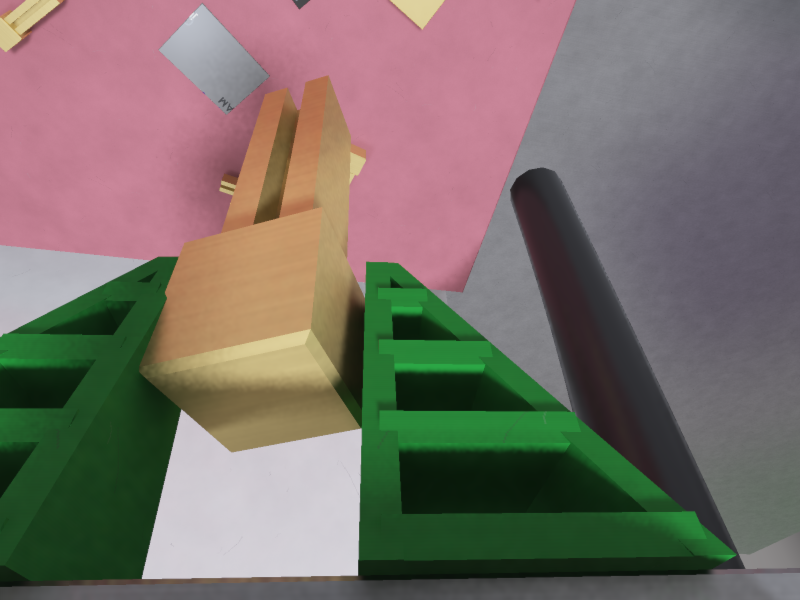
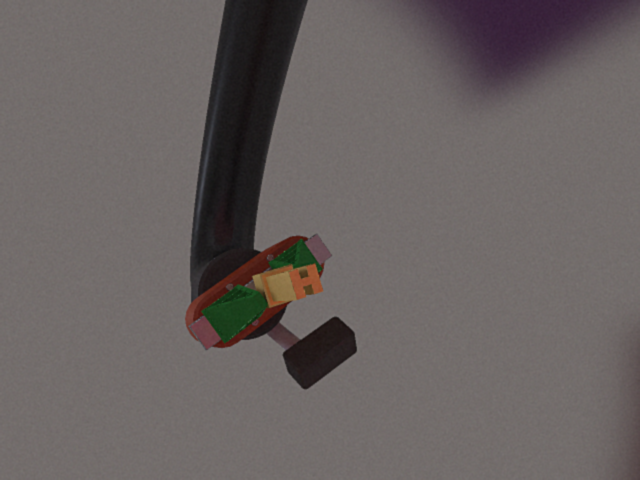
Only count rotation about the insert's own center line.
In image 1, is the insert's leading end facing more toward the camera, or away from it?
Away
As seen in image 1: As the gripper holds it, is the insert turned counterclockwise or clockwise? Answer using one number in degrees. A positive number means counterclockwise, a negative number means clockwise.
19
